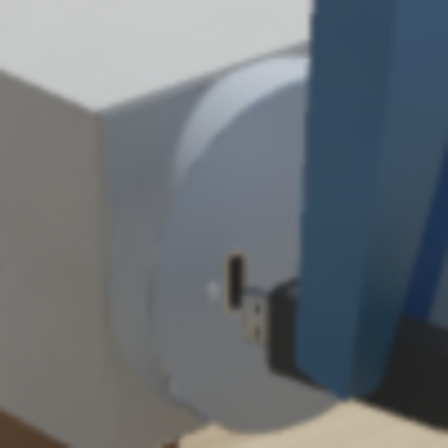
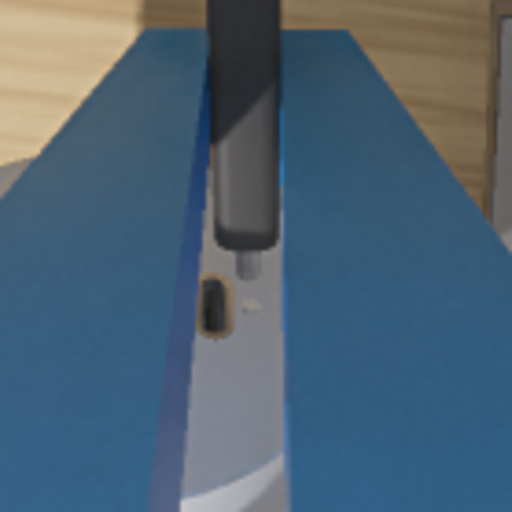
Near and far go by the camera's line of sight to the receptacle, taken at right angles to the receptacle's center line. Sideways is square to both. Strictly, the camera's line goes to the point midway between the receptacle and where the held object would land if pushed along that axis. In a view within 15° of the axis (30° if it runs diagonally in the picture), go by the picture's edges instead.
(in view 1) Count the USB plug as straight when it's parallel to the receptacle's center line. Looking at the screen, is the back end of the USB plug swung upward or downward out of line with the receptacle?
upward

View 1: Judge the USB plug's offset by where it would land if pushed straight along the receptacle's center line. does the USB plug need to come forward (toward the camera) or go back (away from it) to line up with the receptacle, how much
back, 1.8 mm

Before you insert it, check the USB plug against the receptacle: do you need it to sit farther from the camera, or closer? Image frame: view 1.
Farther

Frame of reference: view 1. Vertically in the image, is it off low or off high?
Low

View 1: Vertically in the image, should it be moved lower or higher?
Higher

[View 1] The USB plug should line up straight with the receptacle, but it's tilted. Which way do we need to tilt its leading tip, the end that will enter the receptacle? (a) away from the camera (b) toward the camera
a
